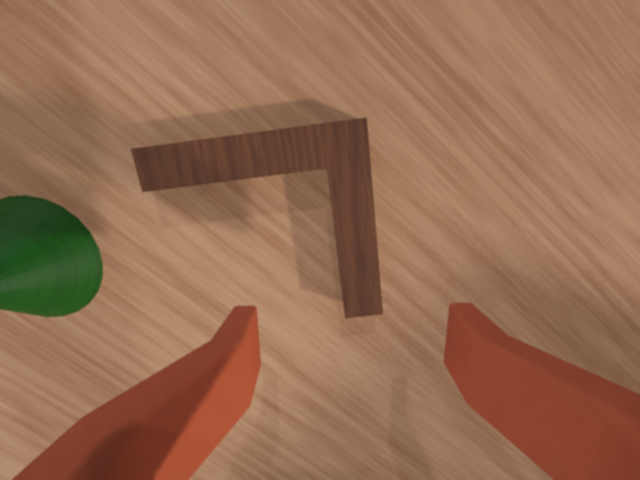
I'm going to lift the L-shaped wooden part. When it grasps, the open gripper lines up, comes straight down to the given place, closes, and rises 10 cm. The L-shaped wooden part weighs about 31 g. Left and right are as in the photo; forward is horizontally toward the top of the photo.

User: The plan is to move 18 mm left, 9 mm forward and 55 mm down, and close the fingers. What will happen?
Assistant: A finger hits the L-shaped wooden part on the way in.
